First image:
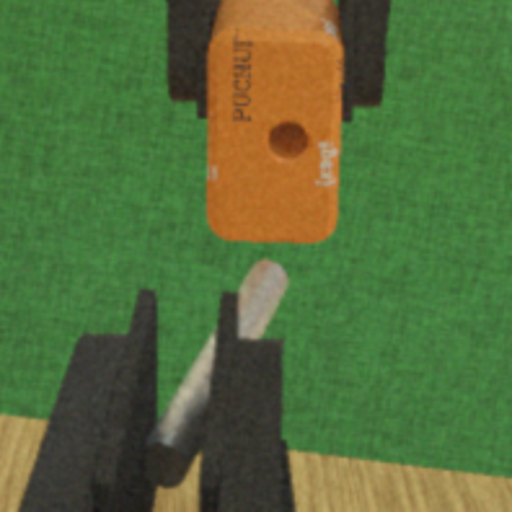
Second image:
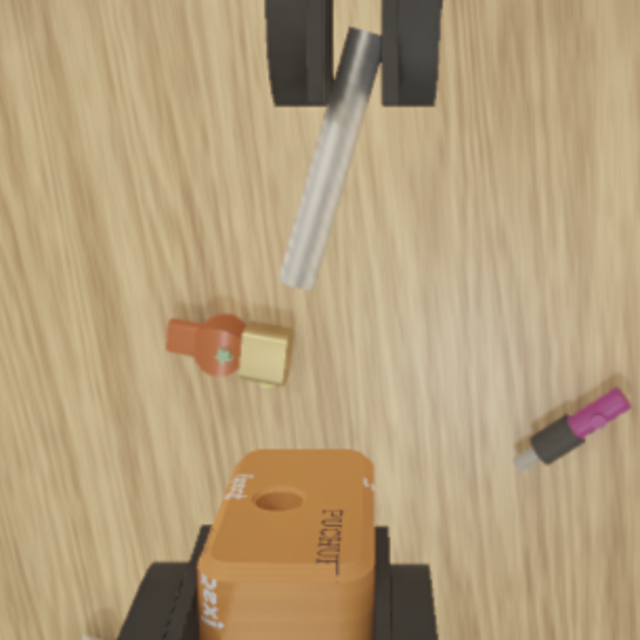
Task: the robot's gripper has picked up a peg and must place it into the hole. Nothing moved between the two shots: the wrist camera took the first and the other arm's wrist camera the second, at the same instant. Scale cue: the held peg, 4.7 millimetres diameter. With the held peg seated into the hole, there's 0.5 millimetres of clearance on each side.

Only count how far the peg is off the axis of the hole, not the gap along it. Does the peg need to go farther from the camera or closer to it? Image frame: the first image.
Closer to the camera, by 5.0 mm.
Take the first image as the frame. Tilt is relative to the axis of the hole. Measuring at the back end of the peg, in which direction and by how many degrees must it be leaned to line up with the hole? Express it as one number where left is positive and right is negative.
-16°
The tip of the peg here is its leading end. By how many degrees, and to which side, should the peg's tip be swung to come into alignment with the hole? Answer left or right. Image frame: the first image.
16 degrees, left
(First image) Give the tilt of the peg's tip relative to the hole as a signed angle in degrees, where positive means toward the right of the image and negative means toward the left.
+16°
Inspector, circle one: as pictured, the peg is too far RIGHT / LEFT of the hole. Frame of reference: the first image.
Left
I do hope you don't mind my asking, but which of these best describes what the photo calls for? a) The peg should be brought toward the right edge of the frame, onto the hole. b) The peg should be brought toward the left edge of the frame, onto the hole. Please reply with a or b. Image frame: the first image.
a
